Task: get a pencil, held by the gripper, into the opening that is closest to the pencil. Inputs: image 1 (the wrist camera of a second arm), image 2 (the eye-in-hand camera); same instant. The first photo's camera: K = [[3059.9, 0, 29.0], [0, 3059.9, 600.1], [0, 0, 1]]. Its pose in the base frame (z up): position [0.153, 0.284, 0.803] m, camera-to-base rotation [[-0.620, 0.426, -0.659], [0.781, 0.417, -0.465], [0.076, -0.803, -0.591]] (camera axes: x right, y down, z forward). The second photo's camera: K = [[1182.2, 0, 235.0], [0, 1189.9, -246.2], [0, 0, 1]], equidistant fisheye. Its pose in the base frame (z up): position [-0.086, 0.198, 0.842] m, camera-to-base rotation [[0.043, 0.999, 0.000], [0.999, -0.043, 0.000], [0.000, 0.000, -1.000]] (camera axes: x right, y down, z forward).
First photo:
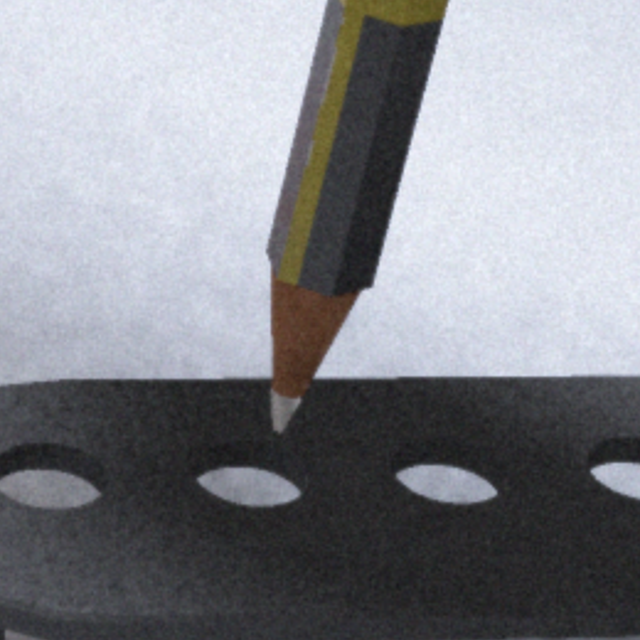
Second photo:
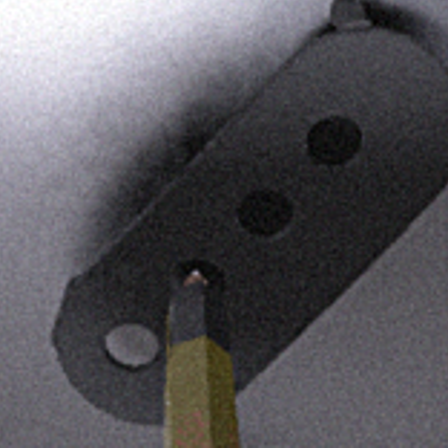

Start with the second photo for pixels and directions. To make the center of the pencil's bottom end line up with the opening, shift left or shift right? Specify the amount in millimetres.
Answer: Right, 0.3 mm
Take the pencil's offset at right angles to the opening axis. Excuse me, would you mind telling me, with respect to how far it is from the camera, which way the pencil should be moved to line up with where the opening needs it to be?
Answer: Farther from the camera
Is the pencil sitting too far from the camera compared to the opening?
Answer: No
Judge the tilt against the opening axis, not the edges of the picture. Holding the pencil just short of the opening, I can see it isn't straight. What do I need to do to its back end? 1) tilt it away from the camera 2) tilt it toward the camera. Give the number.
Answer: 1
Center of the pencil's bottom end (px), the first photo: (278, 428)
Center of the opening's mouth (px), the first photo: (251, 472)
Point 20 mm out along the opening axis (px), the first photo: (285, 233)
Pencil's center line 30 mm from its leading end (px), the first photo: (374, 52)
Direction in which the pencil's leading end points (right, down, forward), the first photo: [-0.17, 0.82, 0.54]
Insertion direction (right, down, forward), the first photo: [-0.08, 0.80, 0.59]
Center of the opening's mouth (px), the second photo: (197, 285)
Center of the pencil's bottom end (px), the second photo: (195, 274)
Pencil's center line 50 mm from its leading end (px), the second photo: (200, 425)
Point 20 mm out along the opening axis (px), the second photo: (192, 348)
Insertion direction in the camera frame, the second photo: [0.00, 0.00, 1.00]
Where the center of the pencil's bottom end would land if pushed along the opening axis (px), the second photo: (196, 267)
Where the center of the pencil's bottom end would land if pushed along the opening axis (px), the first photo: (274, 457)
